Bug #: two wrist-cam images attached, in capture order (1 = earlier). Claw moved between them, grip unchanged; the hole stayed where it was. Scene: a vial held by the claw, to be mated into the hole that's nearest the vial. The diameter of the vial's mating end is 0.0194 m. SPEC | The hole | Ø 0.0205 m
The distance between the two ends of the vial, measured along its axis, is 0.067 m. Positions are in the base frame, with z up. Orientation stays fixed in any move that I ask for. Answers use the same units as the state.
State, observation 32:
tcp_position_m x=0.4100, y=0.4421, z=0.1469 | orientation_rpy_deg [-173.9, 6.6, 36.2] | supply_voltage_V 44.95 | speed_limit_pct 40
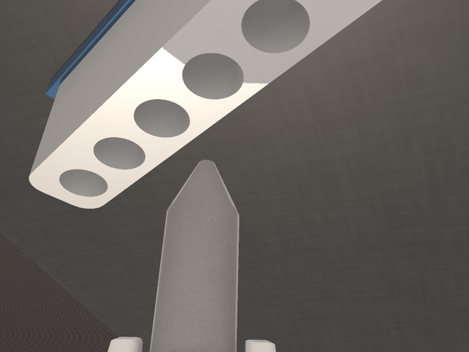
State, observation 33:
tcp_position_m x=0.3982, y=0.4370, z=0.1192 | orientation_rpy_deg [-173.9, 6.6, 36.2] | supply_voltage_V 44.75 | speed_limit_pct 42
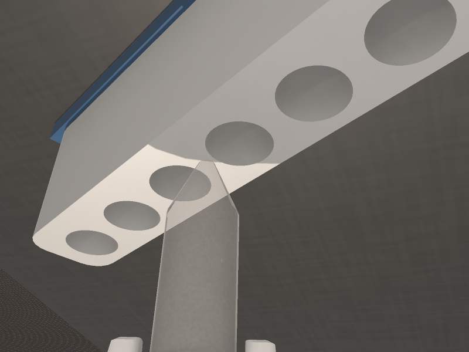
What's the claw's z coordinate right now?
0.1192 m
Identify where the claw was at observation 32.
x=0.4100, y=0.4421, z=0.1469
